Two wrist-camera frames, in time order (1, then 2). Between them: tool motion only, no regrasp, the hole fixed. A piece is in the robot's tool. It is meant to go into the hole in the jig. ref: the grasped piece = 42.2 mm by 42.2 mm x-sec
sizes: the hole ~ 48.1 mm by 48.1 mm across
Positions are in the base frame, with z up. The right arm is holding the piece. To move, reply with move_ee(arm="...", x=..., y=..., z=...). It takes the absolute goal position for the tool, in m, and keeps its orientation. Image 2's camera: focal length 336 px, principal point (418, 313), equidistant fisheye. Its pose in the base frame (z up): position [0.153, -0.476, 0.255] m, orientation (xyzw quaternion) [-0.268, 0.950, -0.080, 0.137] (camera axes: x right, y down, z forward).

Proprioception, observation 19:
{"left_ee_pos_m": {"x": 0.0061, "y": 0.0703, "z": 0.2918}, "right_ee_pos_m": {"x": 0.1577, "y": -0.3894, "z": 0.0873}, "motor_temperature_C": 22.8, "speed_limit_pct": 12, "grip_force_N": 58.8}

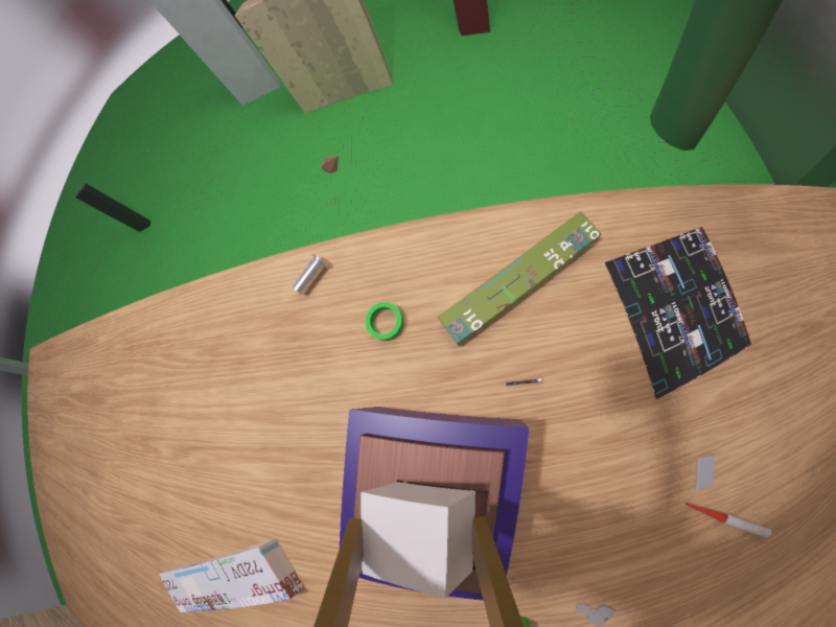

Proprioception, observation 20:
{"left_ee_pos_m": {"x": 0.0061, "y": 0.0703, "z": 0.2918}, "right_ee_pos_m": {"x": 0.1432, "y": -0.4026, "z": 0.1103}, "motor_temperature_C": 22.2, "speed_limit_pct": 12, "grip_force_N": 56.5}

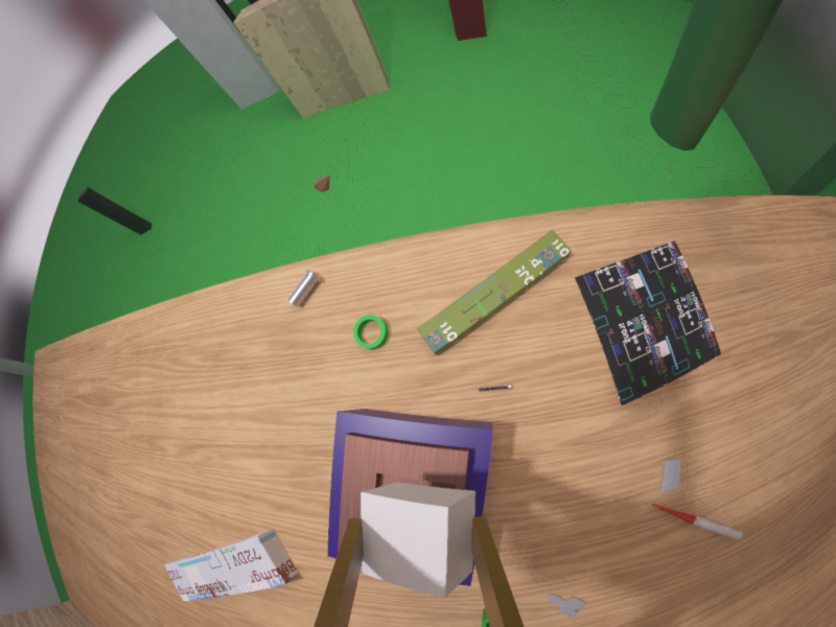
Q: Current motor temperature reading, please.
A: 22.2 C
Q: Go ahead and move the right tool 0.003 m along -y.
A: move_ee(arm="right", x=0.1432, y=-0.4056, z=0.1103)
